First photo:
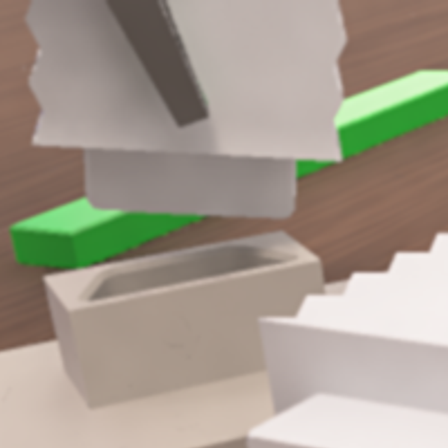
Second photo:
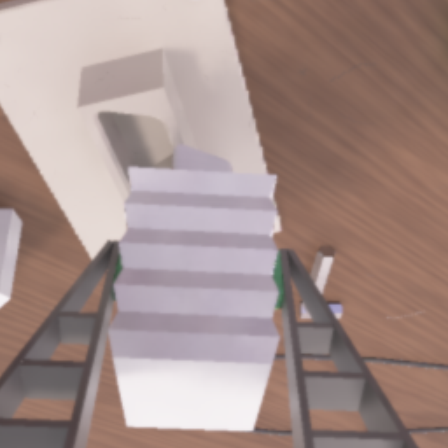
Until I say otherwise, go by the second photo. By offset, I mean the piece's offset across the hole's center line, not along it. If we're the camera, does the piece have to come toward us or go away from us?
toward us
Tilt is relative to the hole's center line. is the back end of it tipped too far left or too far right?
left
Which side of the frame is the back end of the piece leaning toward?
Left
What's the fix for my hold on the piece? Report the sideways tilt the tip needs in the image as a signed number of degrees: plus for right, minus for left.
-6°
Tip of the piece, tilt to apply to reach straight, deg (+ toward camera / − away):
-10°
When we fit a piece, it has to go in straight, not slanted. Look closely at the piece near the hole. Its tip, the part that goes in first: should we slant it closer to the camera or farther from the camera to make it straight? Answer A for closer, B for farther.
B
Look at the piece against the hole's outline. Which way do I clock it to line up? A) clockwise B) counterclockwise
B
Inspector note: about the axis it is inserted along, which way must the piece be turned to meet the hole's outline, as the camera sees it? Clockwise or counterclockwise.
counterclockwise
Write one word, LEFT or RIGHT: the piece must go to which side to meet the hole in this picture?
LEFT
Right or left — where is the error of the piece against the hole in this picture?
Right
